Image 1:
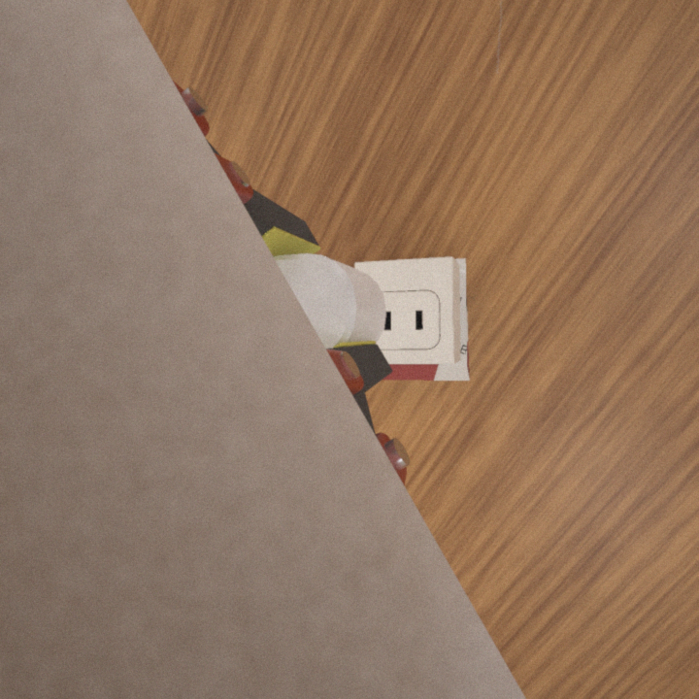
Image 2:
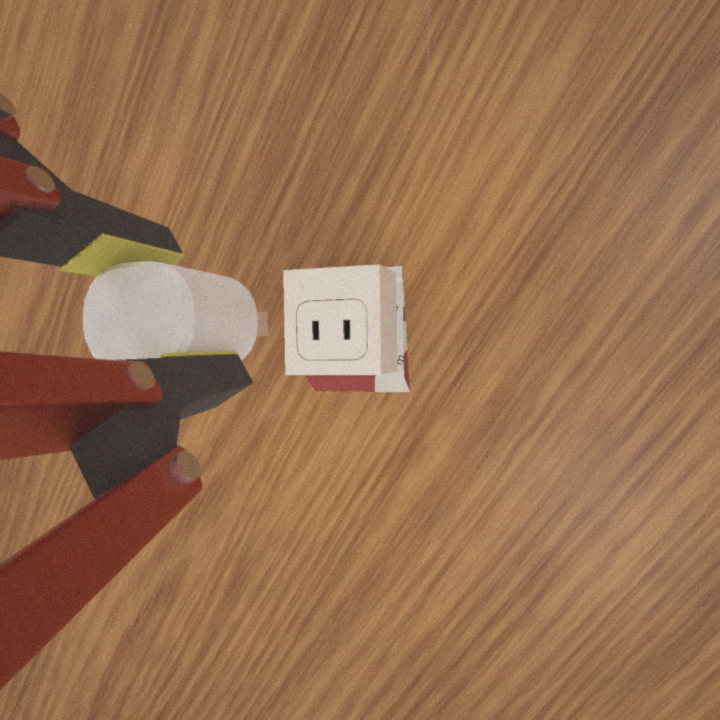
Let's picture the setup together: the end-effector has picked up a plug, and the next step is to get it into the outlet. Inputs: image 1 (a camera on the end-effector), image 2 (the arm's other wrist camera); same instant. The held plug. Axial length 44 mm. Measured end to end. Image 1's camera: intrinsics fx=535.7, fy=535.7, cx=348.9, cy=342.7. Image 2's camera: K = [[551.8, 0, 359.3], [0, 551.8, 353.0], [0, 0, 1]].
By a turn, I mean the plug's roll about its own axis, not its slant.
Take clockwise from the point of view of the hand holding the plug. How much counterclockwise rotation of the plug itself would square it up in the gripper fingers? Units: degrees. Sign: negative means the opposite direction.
30
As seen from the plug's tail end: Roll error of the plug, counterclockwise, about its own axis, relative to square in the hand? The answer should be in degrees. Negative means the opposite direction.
-30
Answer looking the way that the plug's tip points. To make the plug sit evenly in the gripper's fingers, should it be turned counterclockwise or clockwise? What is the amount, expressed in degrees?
30° counterclockwise
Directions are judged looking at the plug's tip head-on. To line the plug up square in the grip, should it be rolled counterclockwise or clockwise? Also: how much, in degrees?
30° clockwise
